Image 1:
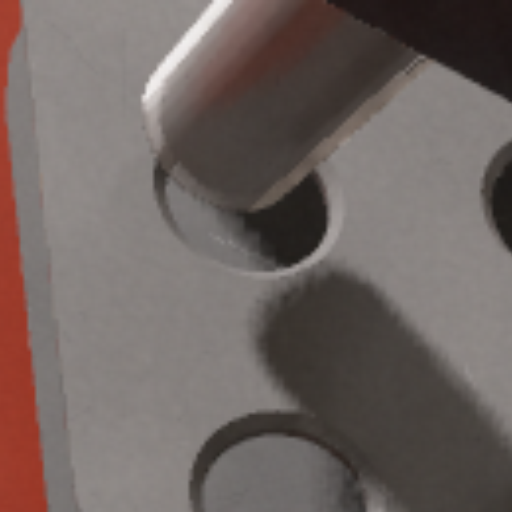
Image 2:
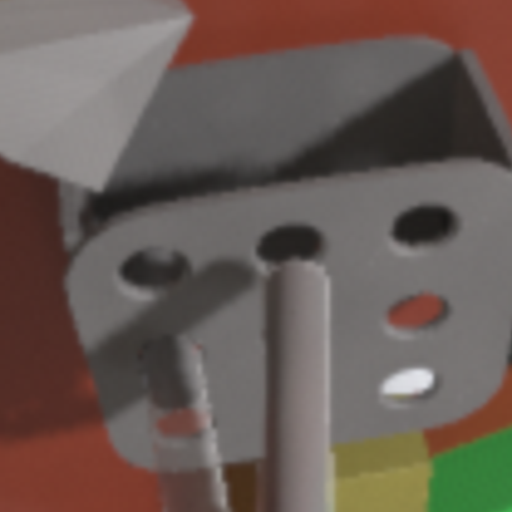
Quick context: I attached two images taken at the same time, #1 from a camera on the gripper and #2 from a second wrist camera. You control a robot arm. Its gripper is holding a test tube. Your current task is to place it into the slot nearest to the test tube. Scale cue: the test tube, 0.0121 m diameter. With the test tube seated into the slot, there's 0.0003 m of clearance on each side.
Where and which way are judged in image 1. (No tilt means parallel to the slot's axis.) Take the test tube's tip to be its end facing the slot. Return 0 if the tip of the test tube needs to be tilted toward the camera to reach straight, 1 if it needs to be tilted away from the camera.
0
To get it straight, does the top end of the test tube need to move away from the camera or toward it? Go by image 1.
Away
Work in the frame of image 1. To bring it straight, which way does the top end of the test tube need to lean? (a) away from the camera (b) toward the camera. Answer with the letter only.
a
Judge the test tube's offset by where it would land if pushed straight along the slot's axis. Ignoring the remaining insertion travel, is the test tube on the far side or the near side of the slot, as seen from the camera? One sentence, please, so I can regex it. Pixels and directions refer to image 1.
It is on the near side.
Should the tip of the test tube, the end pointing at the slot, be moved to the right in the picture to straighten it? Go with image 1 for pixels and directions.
Yes
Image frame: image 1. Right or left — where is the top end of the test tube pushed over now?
It is pushed over to the right.
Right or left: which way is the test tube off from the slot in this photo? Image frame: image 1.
It's off to the left.
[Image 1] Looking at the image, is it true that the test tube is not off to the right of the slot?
Yes
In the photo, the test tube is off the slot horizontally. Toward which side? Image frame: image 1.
The left side
